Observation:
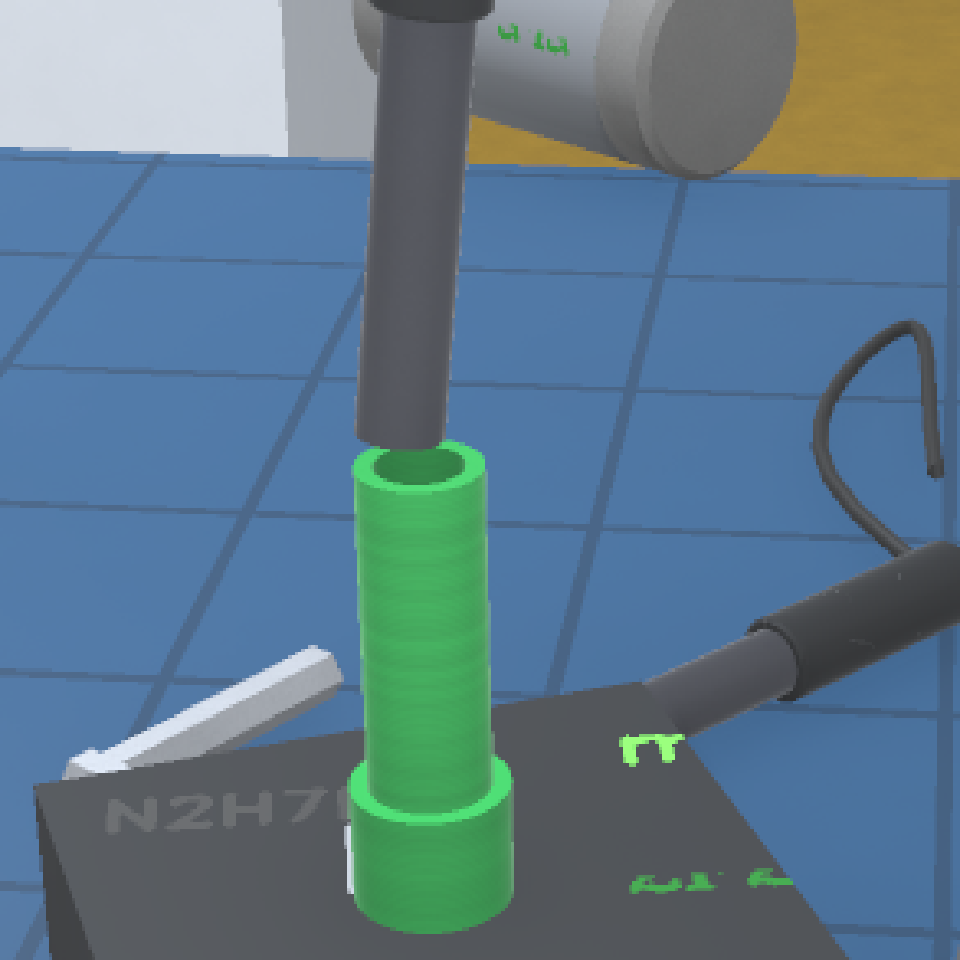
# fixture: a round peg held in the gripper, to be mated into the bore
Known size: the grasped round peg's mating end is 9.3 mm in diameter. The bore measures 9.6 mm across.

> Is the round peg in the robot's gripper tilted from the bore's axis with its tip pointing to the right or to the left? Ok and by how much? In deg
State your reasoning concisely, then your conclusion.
Tip at (399, 434)
30 mm back along its center line: (420, 150)
If it were straight, that would be at (389, 153)
The difference has a component of 31.2 px to the right
At about 10.22 px/mm, that's 31.2 / 10.22 = 3.1 mm
Its tail end leans asin(3.1 / 30) = 6° that way, so its tip points to the left
=> left, 6°
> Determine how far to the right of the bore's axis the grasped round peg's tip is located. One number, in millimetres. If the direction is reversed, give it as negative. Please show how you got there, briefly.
Tip at (399, 434), bore at (419, 465)
Gap along the axis ≈ 2.6 mm
Pushed straight in, it lands at (400, 457)
Its miss has a component of 18.3 px to the left
Scale that way ≈ 9.82 px/mm
Offset = 18.3 / 9.82 = 1.9 mm
=> -1.9
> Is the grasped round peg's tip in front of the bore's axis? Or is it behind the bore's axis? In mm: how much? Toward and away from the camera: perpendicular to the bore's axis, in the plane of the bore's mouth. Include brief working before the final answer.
Tip at (399, 434), bore at (419, 465)
Gap along the axis ≈ 2.6 mm
Pushed straight in, it lands at (400, 457)
Its miss has a component of 8.5 px away from the viewer
Scale that way ≈ 4.03 px/mm
Offset = 8.5 / 4.03 = 2.1 mm
=> behind, 2.1 mm
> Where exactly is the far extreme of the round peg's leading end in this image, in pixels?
(399, 417)
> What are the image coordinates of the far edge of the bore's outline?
(418, 446)
